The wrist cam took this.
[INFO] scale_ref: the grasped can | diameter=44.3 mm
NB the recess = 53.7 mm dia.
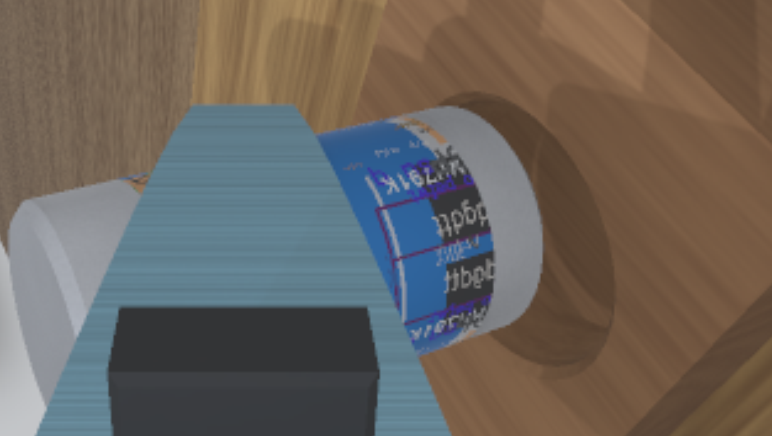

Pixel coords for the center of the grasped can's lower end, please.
[469, 216]
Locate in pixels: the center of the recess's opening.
[500, 238]
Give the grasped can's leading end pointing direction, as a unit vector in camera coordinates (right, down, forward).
[0.89, -0.23, 0.40]
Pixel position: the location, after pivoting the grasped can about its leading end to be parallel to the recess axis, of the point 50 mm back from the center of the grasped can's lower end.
[243, 301]
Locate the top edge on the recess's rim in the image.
[447, 109]
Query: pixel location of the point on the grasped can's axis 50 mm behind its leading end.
[242, 281]
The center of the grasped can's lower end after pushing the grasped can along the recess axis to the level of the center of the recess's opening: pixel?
[477, 213]
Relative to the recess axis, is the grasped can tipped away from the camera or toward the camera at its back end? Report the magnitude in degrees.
Toward, 3°
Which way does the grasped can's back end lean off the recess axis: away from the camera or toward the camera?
Toward
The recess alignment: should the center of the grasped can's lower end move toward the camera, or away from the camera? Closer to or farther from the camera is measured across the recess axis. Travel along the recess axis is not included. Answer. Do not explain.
Toward
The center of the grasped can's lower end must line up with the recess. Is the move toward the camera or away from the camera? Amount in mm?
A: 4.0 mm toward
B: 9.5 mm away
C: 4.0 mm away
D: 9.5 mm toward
A
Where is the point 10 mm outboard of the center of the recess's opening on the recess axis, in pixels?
[458, 254]
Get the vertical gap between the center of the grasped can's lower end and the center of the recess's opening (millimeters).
1.9 mm
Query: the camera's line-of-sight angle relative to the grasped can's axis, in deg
54°
